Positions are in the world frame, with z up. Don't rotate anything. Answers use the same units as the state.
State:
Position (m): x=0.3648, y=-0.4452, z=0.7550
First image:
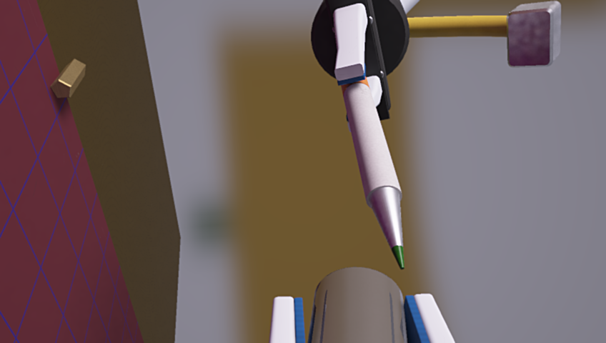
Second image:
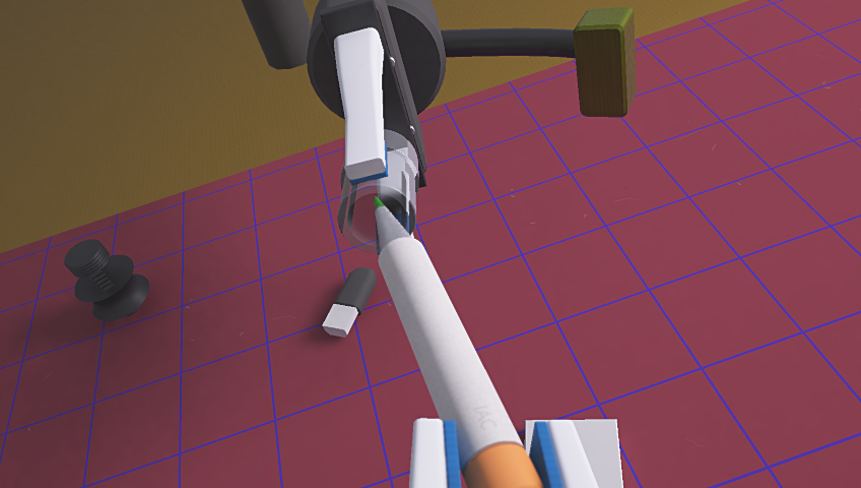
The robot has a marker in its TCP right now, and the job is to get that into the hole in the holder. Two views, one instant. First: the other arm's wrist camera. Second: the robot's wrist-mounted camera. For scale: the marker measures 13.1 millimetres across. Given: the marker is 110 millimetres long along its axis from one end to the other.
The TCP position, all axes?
x=0.3648, y=-0.4452, z=0.7550
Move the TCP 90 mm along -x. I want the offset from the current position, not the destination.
x=-0.0900, y=0.0000, z=0.0000
